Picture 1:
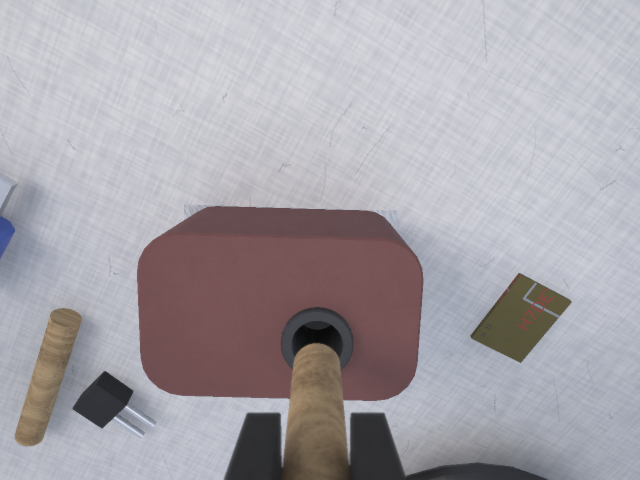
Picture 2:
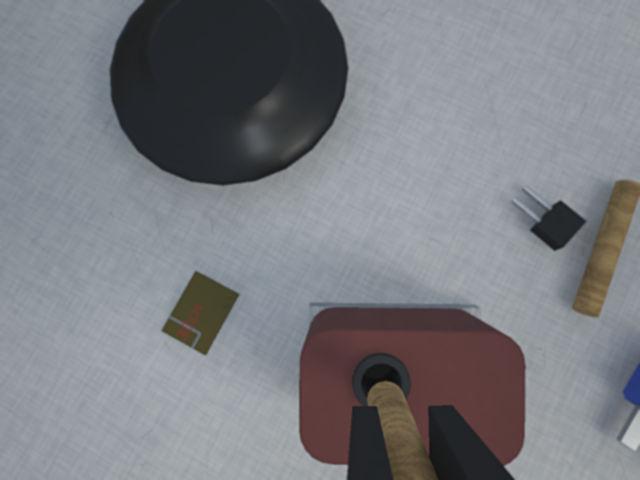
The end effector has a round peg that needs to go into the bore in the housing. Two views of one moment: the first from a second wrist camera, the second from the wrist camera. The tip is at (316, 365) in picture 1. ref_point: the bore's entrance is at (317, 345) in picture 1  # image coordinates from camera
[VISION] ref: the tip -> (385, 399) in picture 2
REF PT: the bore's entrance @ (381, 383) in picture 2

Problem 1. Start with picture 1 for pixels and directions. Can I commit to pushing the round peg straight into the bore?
Yes. It's lined up and straight, so push it straight in.

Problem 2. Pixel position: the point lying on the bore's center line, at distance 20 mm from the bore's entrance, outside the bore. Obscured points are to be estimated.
(317, 379)

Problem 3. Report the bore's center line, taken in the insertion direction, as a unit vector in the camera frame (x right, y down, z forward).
[0.00, -0.20, 0.98]

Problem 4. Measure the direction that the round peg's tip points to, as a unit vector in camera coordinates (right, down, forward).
[0.00, -0.20, 0.98]

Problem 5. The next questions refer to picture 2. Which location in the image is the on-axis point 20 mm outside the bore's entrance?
(387, 405)

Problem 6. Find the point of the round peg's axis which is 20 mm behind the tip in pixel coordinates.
(393, 425)

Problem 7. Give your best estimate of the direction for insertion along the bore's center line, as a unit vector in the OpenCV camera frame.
[0.04, -0.01, 1.00]

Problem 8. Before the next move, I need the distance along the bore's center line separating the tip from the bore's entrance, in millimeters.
14

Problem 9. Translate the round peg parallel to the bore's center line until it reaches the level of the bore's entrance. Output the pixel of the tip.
(381, 385)

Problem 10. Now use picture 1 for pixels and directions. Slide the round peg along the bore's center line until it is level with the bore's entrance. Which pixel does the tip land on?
(316, 342)

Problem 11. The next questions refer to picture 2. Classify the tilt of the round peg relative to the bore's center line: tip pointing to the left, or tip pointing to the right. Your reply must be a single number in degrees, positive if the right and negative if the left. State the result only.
0
